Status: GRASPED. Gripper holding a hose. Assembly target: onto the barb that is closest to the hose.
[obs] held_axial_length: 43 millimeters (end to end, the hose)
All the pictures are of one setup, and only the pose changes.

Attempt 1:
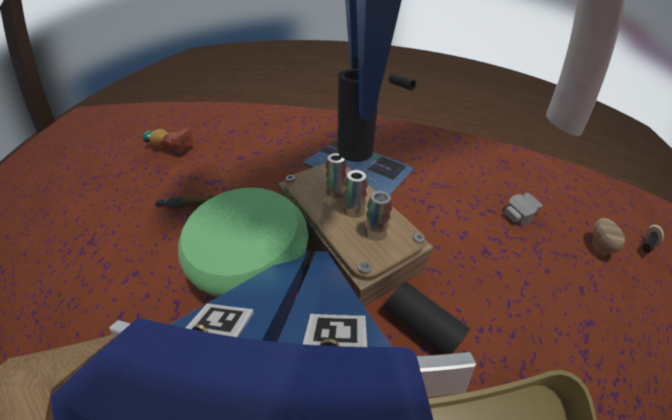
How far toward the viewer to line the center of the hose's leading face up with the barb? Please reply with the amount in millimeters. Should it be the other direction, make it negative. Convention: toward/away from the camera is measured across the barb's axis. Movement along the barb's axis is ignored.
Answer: 4.3
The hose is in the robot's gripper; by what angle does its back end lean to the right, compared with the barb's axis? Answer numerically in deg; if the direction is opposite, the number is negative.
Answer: 0.6
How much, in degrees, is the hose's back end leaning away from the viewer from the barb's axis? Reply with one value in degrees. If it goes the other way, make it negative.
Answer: -4.1
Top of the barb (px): (356, 175)

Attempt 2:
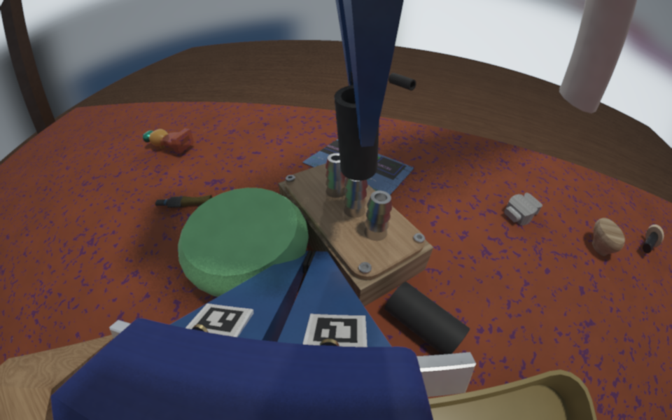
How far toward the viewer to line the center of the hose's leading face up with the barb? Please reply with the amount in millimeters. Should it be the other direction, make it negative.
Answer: -4.5
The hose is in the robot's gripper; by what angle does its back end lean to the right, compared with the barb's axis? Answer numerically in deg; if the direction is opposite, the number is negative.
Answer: -3.1
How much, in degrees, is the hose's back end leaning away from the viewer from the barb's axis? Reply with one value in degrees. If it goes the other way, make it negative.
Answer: -11.3
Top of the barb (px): (356, 175)

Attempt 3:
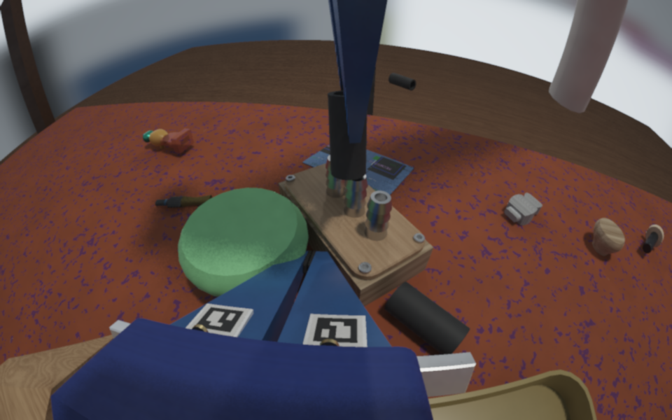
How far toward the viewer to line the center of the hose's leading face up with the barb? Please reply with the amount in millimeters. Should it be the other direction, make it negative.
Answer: -0.7
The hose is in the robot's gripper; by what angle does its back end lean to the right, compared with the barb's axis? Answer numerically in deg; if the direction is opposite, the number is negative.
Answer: -2.4
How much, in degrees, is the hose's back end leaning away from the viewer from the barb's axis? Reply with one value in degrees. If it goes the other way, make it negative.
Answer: 9.7
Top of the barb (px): (356, 175)

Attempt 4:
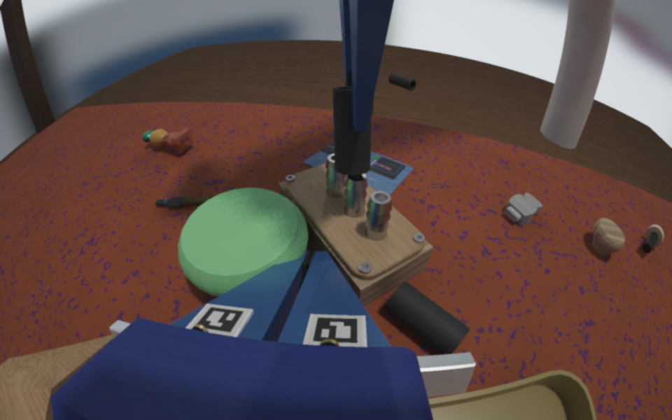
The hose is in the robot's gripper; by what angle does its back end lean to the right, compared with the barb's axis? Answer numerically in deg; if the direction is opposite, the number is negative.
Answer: -2.3
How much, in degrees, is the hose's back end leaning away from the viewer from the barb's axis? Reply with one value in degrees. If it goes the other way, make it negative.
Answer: 11.6
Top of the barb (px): (356, 175)

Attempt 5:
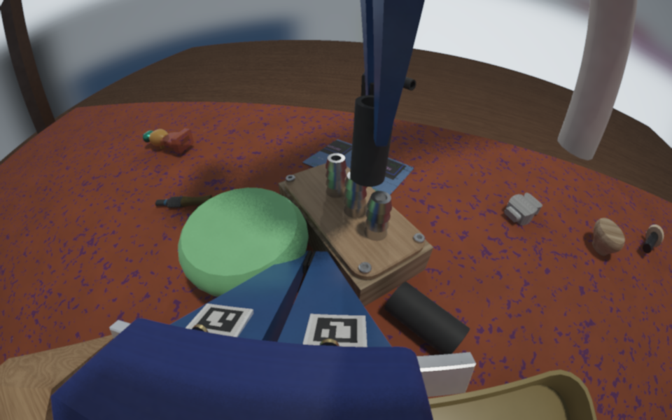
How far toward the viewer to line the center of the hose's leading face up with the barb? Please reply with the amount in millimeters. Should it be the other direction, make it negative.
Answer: -0.7
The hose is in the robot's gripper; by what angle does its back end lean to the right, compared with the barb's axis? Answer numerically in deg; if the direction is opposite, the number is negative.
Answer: 1.7
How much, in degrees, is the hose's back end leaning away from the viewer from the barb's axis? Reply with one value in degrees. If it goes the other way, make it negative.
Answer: 0.4
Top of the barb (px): (356, 175)
